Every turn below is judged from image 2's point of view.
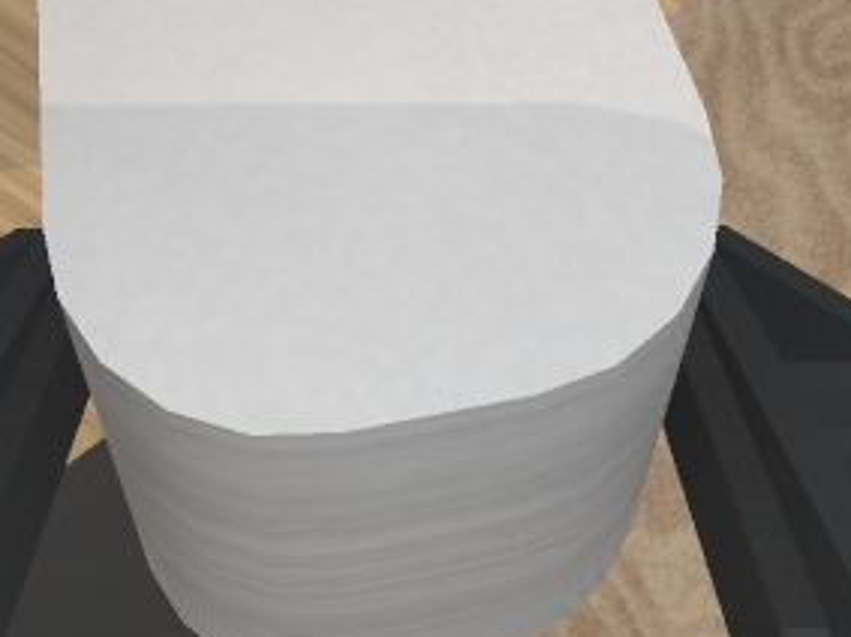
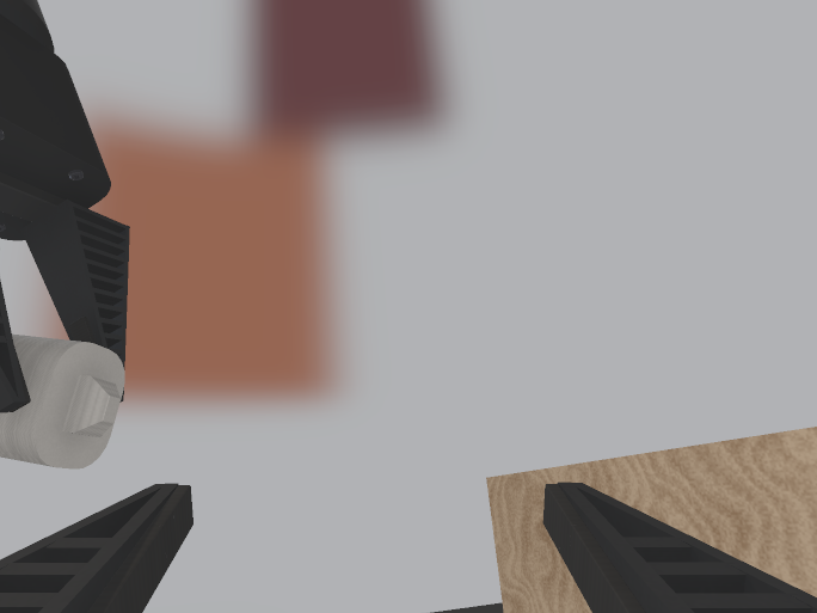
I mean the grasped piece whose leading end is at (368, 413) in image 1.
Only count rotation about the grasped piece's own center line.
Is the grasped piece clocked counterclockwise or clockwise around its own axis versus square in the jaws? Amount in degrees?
Clockwise, 11°

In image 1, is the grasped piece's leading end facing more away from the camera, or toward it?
Away
